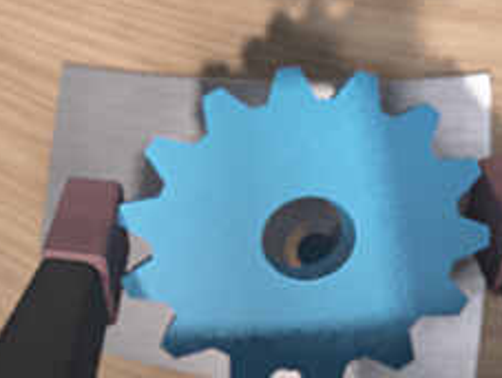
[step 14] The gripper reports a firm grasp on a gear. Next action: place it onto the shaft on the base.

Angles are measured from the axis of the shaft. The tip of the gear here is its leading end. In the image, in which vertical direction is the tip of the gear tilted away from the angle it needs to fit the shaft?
Down
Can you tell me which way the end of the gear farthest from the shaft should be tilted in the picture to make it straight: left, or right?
Left
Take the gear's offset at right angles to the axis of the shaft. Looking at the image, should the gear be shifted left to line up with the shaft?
No
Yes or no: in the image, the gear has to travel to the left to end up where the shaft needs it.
No
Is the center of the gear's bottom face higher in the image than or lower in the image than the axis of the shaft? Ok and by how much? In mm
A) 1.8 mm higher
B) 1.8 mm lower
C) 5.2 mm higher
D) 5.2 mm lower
C
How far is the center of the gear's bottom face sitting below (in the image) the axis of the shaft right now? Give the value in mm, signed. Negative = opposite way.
-5.2
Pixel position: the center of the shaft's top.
(317, 251)
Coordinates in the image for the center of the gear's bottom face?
(300, 229)
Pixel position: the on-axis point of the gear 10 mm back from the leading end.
(308, 237)
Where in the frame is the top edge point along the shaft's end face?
(317, 232)
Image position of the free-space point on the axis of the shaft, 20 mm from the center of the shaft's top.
(290, 283)
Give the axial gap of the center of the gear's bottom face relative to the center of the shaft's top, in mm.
7.1 mm
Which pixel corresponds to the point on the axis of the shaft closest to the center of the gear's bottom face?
(309, 261)
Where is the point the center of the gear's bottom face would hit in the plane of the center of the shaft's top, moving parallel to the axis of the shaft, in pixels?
(308, 221)
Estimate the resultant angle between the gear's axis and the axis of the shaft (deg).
17.0 degrees
